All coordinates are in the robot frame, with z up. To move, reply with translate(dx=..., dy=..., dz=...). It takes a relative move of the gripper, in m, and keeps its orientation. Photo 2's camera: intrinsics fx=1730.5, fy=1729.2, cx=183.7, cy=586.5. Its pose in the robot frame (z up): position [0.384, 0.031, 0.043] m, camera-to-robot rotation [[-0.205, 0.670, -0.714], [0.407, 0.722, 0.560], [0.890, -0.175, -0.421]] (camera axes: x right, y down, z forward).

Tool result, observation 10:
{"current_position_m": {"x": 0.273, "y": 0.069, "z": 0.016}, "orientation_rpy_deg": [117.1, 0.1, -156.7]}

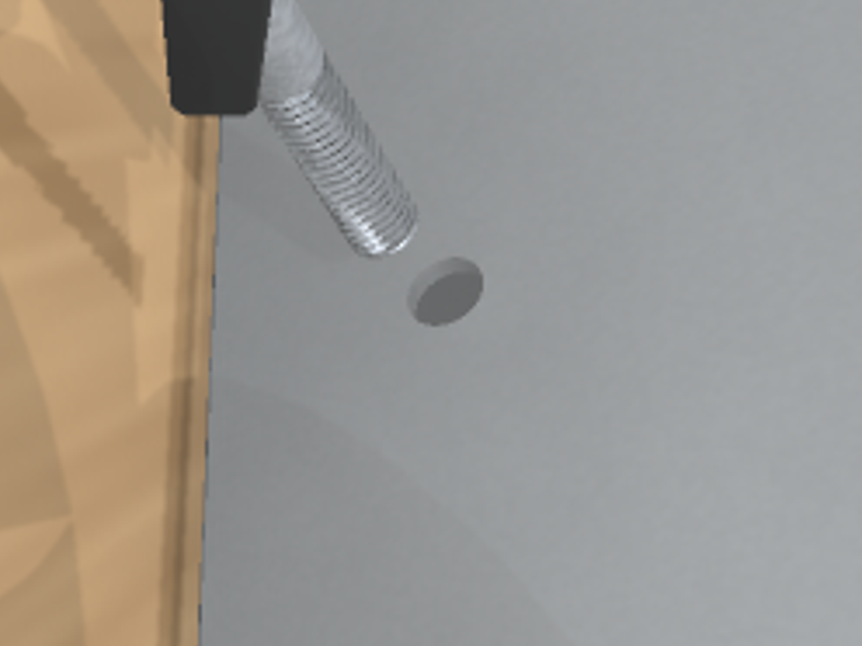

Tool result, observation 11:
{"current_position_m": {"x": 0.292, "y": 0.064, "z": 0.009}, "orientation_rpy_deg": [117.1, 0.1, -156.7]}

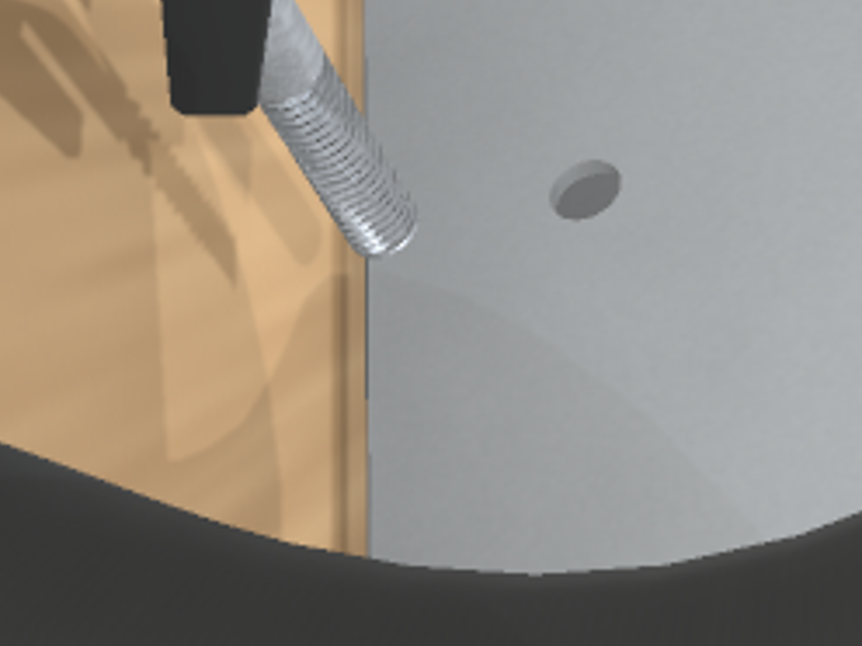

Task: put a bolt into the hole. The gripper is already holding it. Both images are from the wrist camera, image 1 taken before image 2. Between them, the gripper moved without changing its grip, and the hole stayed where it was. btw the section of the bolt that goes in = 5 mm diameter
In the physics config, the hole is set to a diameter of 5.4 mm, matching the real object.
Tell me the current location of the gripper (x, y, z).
{"x": 0.292, "y": 0.064, "z": 0.009}
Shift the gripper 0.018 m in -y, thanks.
translate(dx=0.000, dy=-0.018, dz=0.000)
